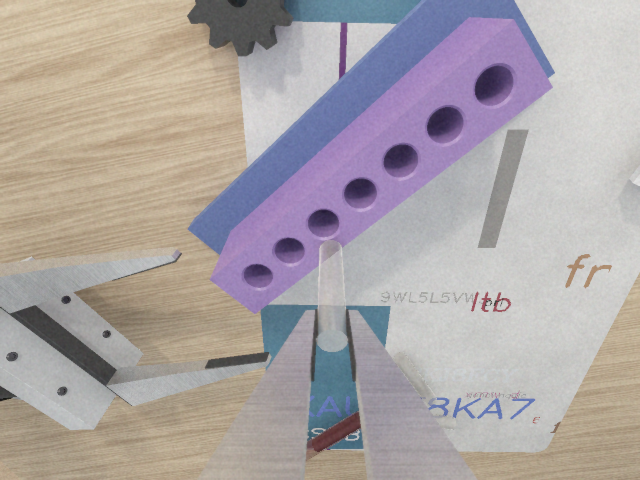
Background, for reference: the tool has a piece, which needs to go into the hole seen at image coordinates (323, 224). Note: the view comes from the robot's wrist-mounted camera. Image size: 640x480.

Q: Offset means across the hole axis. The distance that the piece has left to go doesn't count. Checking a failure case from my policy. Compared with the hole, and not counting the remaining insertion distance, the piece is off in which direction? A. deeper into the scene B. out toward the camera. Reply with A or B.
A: A

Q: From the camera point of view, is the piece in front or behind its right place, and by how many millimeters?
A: Behind, 13 mm

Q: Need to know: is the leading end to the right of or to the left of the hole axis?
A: right

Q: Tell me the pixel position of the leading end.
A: (330, 248)

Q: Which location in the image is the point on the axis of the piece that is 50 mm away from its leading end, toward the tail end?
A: (331, 319)

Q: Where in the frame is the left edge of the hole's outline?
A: (307, 224)

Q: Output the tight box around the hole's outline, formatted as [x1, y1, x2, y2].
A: [307, 210, 339, 238]

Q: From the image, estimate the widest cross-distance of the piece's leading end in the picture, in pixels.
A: 20 px

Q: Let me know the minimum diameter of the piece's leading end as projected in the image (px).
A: 17 px

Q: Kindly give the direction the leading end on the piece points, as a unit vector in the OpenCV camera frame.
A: [0.00, -0.51, 0.86]

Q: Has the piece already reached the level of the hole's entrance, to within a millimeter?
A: yes

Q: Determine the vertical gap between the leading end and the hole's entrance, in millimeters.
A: 0 mm

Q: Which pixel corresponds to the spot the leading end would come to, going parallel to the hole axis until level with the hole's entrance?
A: (330, 248)

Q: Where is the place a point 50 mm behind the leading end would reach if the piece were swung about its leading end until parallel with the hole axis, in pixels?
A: (331, 319)

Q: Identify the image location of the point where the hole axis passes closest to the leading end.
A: (323, 224)
